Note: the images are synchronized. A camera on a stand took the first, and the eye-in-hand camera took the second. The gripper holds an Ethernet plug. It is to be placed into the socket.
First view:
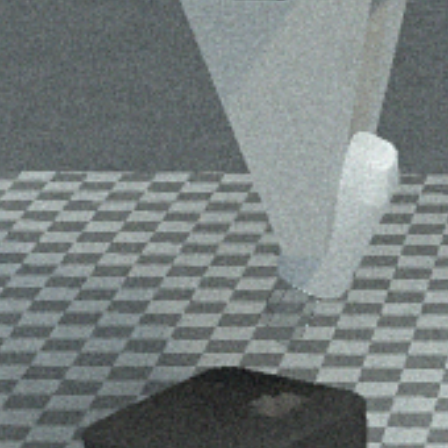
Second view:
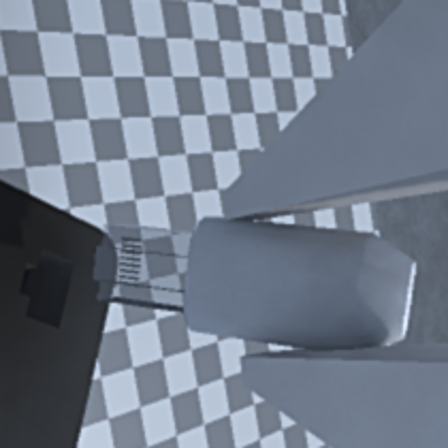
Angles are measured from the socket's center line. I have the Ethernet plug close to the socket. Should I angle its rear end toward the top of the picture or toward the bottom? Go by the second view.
Top
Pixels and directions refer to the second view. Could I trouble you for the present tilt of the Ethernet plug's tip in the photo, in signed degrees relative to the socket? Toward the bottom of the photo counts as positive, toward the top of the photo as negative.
-14.5°
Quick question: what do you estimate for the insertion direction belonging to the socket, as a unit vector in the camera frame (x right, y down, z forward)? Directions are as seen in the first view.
[-0.02, 0.94, 0.34]
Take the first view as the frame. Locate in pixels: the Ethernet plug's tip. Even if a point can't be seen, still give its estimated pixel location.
(286, 327)
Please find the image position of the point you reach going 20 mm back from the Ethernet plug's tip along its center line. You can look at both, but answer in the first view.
(324, 250)
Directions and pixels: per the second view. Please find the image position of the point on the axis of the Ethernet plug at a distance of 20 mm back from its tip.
(232, 277)
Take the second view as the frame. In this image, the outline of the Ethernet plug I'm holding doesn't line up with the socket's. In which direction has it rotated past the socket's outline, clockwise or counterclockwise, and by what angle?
Counterclockwise, 23.3°.
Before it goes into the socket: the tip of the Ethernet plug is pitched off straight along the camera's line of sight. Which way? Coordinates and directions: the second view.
Toward the lens
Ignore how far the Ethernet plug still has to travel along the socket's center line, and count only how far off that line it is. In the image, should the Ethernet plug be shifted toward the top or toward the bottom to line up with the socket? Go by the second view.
Toward the bottom
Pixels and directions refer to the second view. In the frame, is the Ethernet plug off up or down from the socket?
up
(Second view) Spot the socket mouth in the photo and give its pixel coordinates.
(51, 288)
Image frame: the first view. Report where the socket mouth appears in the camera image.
(280, 404)
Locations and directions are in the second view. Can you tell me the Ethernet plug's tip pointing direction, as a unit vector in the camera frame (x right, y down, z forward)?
[-0.92, -0.14, 0.35]
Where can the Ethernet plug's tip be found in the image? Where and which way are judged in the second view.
(108, 261)
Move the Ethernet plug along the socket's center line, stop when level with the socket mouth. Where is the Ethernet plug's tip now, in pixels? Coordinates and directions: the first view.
(289, 399)
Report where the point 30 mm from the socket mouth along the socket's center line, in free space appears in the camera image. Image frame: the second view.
(170, 273)
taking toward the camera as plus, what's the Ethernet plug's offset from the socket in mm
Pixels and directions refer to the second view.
-1 mm
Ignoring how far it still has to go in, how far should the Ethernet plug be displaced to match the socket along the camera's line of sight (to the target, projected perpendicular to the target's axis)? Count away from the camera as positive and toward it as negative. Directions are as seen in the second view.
-1 mm
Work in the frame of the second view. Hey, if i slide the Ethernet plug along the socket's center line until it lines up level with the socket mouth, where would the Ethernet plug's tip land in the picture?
(54, 269)
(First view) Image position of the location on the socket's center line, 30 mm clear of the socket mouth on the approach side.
(273, 257)
